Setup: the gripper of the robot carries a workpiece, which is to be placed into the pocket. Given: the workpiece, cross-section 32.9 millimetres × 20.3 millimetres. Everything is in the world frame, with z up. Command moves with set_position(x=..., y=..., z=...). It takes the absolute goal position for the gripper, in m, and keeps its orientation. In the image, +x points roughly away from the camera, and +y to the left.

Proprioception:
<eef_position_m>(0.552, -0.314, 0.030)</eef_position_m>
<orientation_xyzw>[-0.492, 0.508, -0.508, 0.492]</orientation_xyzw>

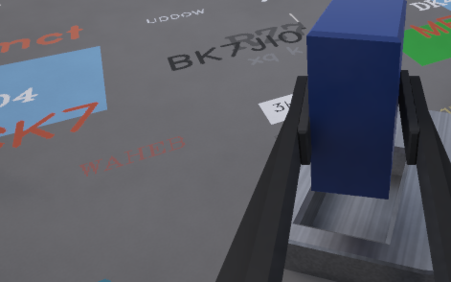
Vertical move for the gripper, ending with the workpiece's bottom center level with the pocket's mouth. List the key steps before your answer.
Now at (0.552, -0.314, 0.030)
Move by (0.000, 0.000, -0.012)
x: 0.552 + 0.000 = 0.552
y: -0.314 + 0.000 = -0.314
z: 0.030 - 0.012 = 0.018
=> set_position(x=0.552, y=-0.314, z=0.018)

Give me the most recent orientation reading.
[-0.492, 0.508, -0.508, 0.492]
